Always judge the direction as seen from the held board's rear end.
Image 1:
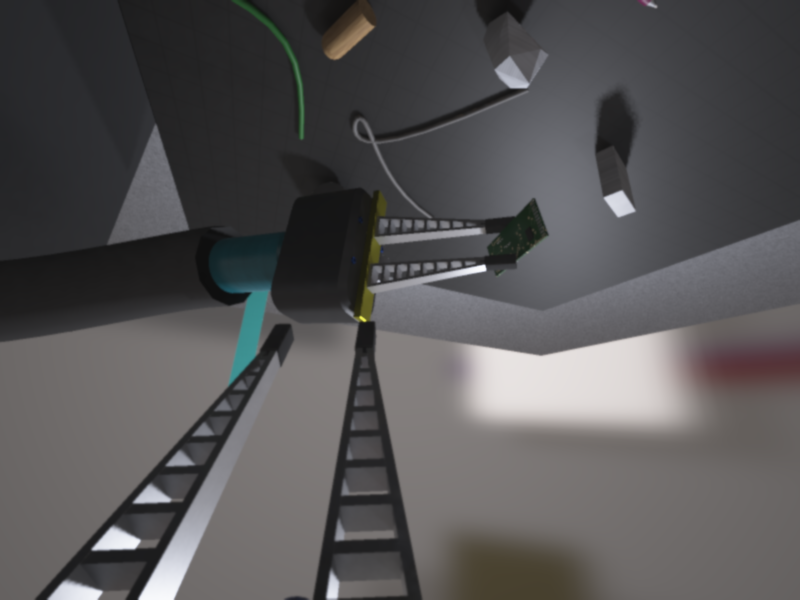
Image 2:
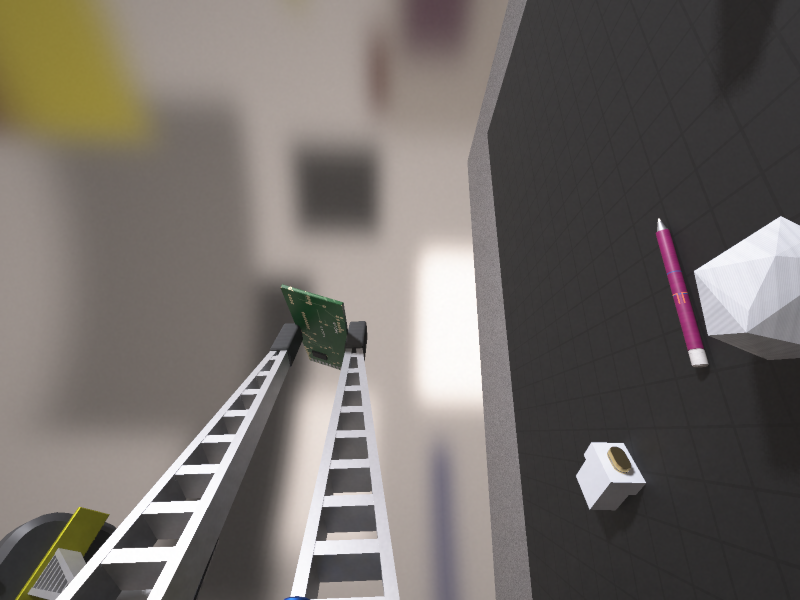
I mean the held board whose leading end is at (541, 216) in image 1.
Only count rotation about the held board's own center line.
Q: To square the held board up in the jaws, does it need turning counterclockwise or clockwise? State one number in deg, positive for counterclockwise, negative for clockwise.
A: 19
